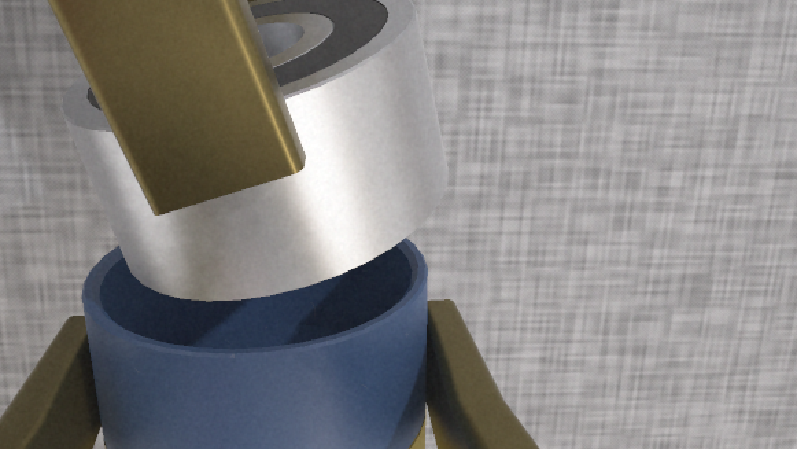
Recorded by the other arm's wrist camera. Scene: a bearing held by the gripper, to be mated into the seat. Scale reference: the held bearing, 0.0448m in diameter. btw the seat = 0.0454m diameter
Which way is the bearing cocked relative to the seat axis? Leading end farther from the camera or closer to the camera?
Farther
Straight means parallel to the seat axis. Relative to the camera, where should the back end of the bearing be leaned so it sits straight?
Away from the camera
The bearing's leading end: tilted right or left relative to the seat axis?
Right
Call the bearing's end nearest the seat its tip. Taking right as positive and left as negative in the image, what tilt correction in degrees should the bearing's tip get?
-12.8°
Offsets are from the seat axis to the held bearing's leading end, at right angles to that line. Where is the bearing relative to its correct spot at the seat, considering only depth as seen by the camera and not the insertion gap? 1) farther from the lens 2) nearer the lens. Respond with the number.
2
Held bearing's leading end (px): (285, 201)
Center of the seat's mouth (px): (257, 266)
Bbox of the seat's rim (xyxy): [99, 211, 411, 344]
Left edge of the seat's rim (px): (100, 277)
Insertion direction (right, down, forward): [0.02, 0.93, 0.36]
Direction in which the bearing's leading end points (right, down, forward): [0.23, 0.85, 0.47]
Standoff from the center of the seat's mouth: 12 mm
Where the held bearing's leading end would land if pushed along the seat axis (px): (289, 282)
